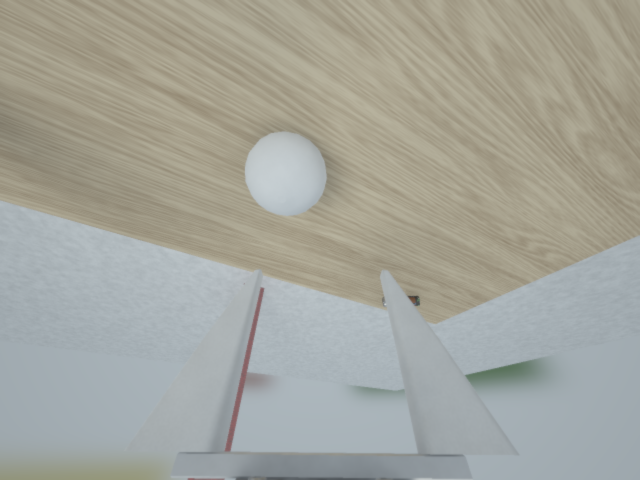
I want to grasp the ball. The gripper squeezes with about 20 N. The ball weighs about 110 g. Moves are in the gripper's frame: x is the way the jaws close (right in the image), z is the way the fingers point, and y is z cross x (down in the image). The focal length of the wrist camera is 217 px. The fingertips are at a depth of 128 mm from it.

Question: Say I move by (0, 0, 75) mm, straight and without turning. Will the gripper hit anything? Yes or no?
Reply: Yes

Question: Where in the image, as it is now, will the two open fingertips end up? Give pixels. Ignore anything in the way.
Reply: (279, 197) and (364, 197)

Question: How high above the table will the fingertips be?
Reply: 59 mm

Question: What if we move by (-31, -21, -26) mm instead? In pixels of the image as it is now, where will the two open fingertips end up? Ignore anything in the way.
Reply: (170, 293) and (330, 293)

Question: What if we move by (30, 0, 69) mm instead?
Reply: (315, 201) and (401, 202)

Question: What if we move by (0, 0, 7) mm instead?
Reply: (264, 263) and (379, 264)

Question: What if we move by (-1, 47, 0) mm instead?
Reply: (273, 309) and (367, 309)

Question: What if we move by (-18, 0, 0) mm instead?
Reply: (231, 272) and (349, 272)

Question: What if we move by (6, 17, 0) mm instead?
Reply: (276, 287) and (385, 288)

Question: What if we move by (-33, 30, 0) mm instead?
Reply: (222, 297) and (324, 298)

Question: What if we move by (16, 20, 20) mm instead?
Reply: (295, 265) and (392, 266)
